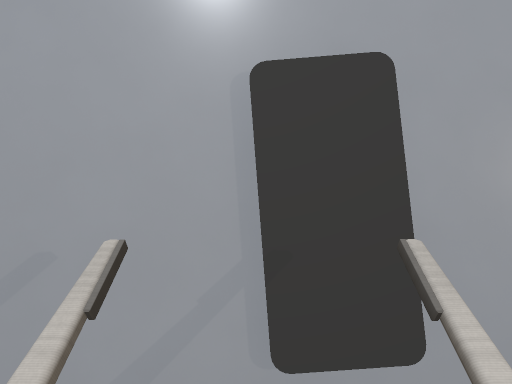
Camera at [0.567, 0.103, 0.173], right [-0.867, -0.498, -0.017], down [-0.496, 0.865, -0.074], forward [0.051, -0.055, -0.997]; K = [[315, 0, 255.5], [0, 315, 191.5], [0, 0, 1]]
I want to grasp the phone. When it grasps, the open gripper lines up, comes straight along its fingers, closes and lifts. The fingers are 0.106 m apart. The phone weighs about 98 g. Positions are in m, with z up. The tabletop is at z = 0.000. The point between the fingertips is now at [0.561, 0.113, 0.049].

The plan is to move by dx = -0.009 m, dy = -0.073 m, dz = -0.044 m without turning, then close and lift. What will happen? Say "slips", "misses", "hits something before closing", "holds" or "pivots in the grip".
holds
